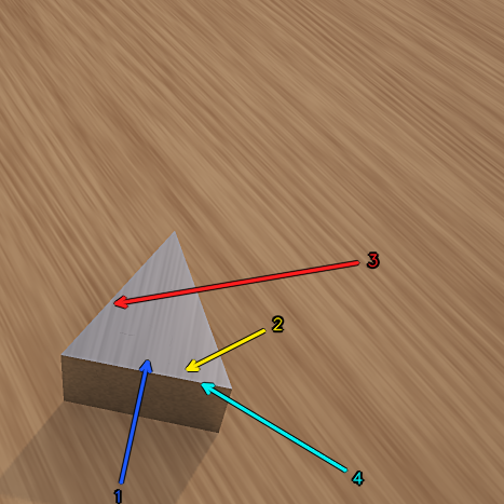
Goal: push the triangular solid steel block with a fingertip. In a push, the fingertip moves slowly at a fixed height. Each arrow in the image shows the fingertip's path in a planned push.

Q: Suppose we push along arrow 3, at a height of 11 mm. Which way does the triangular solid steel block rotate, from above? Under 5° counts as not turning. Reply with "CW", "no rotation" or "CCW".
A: CCW
